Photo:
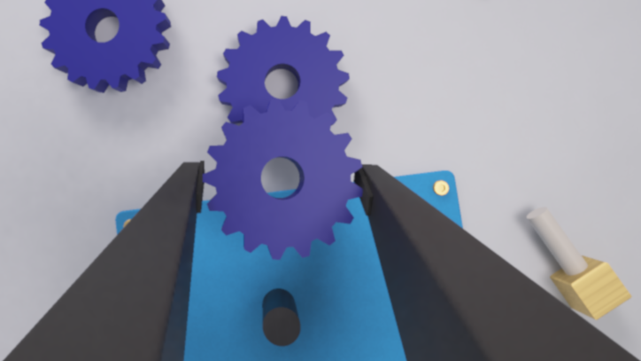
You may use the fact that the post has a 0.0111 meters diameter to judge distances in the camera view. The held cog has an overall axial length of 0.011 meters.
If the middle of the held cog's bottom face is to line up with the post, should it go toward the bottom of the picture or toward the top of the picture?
Down
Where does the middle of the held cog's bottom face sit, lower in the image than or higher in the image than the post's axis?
Higher
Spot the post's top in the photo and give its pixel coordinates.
(281, 326)
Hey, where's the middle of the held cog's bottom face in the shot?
(279, 177)
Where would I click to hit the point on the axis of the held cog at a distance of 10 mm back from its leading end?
(282, 177)
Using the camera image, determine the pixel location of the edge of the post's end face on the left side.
(262, 326)
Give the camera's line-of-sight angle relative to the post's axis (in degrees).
17°
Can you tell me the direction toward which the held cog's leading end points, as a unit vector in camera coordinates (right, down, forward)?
[0.02, 0.10, 1.00]
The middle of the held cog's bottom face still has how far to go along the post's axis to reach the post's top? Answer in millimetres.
3.3 mm
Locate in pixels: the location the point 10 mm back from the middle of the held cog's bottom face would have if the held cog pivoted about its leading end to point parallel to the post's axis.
(280, 178)
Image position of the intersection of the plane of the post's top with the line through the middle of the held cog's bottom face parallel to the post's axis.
(278, 177)
